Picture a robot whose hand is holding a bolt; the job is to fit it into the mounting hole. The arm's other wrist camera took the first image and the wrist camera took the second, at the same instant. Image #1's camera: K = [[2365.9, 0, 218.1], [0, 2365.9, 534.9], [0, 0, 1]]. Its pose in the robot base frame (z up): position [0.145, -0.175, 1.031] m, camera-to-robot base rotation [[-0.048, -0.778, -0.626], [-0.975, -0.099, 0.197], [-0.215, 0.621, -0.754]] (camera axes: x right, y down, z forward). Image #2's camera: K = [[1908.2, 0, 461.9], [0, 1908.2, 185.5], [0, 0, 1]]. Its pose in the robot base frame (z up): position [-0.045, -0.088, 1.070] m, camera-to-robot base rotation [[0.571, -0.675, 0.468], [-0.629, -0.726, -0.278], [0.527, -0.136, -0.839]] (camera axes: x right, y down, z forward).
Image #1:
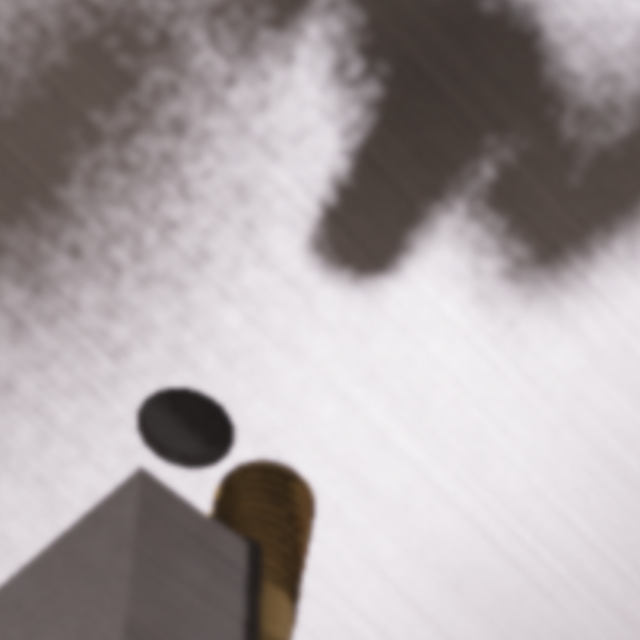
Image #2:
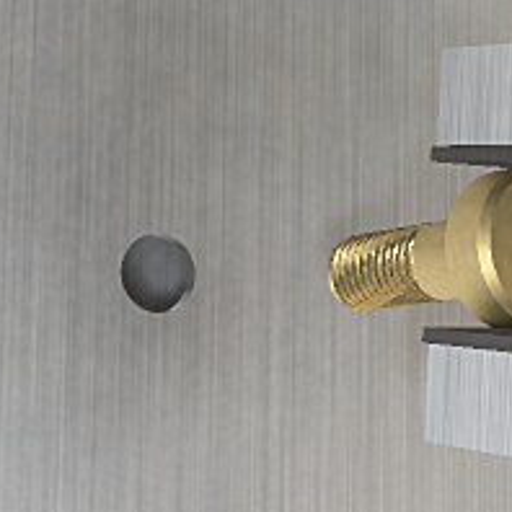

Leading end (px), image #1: (266,499)
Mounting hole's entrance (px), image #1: (185,428)
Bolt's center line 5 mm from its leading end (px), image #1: (257,538)
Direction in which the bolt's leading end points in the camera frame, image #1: [0.14, -0.57, 0.81]
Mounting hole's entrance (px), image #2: (158,273)
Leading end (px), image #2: (356,273)
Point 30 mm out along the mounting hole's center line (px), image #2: (281,242)
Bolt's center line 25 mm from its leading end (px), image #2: (508,250)
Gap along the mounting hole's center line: 19.3 mm
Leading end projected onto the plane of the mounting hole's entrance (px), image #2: (274,289)
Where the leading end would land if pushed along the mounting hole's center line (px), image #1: (313,354)

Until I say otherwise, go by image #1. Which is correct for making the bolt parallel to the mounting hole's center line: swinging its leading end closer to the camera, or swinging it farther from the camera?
Closer

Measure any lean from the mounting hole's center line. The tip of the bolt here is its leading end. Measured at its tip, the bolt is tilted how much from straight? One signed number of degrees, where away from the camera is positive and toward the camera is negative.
+5°

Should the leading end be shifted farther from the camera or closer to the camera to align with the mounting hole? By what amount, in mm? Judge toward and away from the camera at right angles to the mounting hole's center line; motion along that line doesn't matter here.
Farther, 11.7 mm

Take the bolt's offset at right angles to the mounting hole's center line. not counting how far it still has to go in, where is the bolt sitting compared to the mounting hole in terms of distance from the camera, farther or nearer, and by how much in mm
nearer, 11.7 mm

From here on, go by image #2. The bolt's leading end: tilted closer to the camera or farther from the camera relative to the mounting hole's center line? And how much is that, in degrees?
Closer, 6 degrees

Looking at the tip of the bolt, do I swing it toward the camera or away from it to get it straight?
Away
